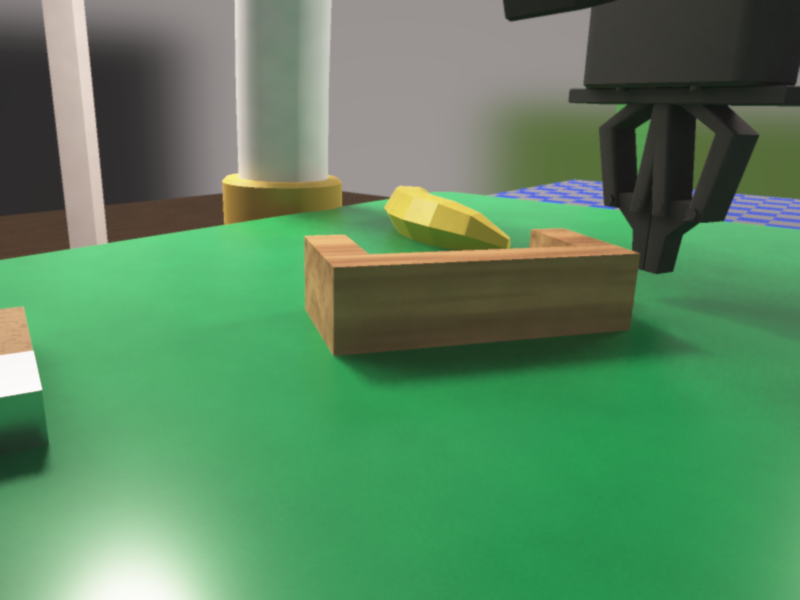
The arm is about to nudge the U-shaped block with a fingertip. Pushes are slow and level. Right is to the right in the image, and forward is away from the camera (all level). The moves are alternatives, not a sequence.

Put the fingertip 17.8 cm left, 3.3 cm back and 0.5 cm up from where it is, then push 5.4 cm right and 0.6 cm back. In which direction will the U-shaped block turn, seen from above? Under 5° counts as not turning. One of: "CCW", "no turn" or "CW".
no turn

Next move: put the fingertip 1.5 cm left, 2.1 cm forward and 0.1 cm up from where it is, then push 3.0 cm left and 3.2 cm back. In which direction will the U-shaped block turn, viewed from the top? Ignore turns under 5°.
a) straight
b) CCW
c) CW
a

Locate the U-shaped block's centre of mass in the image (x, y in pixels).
[474, 288]

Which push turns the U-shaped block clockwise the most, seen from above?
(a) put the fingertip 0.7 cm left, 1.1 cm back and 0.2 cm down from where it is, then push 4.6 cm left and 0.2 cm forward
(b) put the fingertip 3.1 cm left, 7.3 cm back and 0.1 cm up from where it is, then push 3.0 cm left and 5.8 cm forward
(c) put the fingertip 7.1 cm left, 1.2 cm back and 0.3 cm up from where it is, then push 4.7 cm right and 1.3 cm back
(c)

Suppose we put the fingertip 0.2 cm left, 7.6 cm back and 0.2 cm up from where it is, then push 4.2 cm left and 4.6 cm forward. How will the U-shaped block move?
It slides, and turns counterclockwise by about 25° (seen from above).

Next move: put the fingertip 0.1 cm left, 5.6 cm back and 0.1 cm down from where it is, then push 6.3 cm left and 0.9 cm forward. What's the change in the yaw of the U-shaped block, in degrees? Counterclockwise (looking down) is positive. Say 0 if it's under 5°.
9
